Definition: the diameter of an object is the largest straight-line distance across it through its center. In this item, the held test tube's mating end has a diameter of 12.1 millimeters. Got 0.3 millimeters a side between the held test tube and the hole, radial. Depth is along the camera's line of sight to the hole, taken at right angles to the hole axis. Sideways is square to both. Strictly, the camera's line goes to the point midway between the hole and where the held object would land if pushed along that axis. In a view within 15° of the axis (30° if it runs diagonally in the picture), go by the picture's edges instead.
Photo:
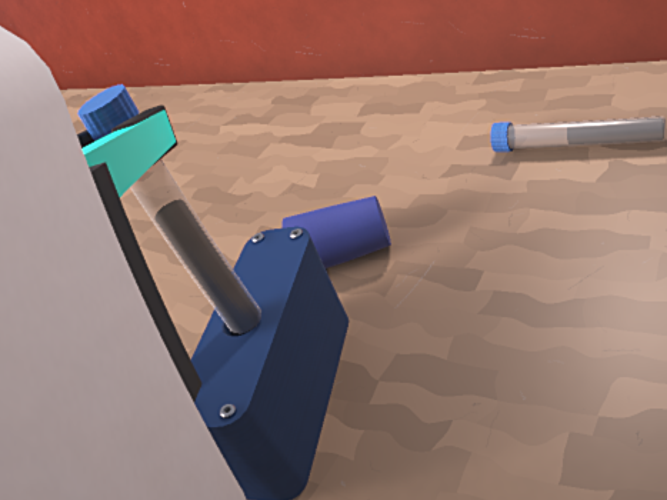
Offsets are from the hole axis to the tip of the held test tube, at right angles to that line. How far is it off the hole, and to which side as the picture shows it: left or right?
1.8 mm to the right

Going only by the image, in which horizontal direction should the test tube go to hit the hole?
Leftward

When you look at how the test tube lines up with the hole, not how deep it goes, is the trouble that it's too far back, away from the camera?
No

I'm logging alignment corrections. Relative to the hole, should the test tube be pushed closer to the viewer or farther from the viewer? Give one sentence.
It should be pushed farther from the viewer.

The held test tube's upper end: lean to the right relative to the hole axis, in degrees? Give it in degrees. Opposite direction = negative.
-4

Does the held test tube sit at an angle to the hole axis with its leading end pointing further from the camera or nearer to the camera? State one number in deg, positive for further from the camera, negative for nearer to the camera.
-3

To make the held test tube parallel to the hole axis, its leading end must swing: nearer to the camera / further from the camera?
Further

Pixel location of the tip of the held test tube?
[246, 320]

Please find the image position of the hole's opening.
[240, 321]

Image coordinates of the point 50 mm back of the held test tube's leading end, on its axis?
[165, 204]

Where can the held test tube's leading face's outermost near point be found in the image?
[251, 329]

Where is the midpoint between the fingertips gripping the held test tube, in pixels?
[132, 136]

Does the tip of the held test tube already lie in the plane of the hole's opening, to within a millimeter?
Yes

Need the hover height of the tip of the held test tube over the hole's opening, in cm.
0.06 cm

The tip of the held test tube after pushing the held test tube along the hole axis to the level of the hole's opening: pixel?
[247, 322]
